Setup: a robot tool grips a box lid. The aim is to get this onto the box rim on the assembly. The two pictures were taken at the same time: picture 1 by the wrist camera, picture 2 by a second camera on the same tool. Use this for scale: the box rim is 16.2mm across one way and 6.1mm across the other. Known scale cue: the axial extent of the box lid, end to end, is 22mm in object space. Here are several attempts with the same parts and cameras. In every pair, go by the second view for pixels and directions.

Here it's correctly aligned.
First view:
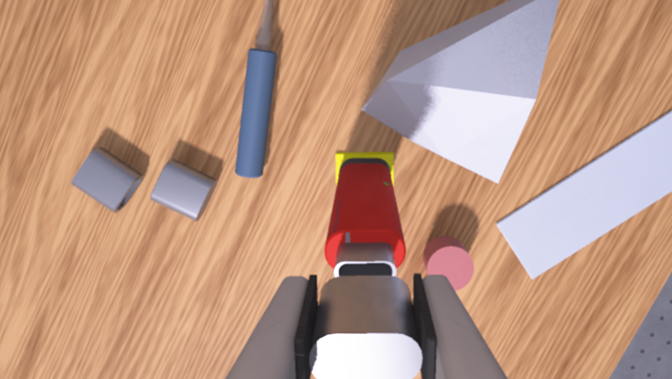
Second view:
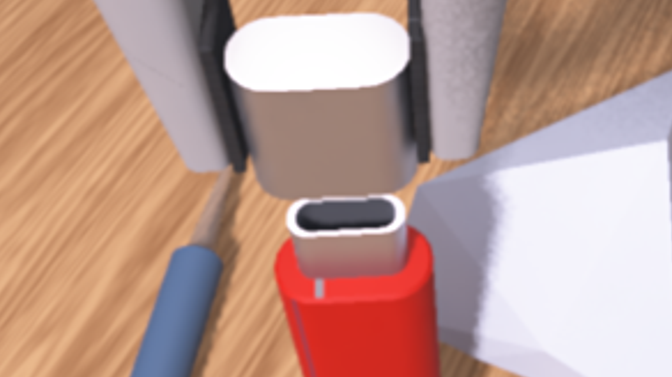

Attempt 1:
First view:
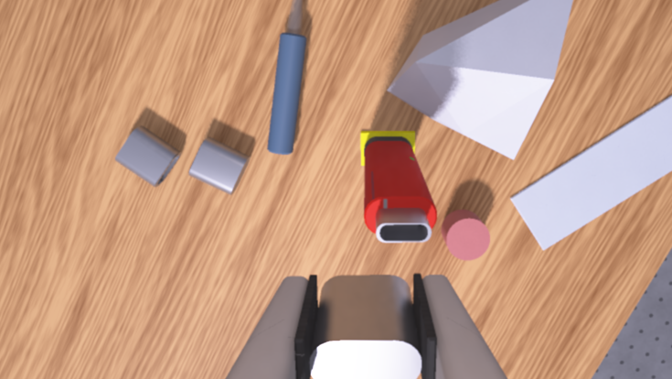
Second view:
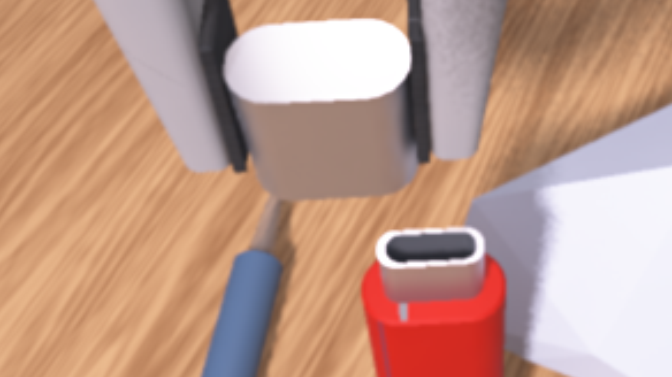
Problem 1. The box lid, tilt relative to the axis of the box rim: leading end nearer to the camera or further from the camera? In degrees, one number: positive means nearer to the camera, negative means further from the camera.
-3
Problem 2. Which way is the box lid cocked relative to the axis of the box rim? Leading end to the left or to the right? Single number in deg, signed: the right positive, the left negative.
0
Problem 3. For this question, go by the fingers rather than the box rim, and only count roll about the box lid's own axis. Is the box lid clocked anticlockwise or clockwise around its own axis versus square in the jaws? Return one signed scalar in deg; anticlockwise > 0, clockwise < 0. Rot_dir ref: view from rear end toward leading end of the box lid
0
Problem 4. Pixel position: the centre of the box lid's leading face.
(338, 163)

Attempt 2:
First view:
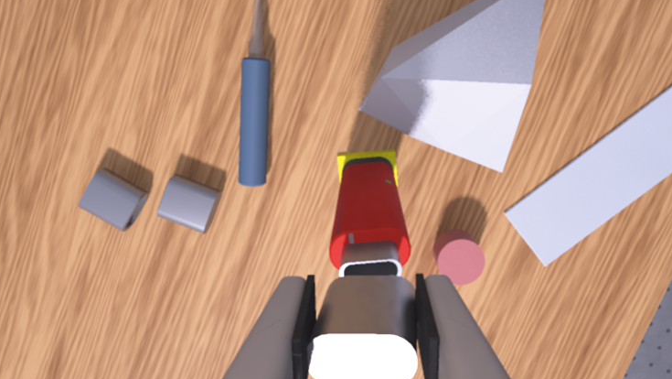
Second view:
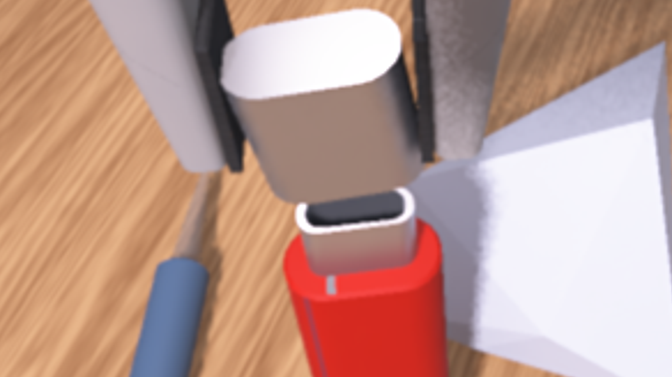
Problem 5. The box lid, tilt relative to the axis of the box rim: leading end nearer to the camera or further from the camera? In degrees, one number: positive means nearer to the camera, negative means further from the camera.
0
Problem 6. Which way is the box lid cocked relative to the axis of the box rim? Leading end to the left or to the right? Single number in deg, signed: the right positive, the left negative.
6
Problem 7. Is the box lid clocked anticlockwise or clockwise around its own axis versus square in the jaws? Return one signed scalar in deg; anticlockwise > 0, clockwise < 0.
3
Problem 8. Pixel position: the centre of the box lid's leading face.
(347, 164)
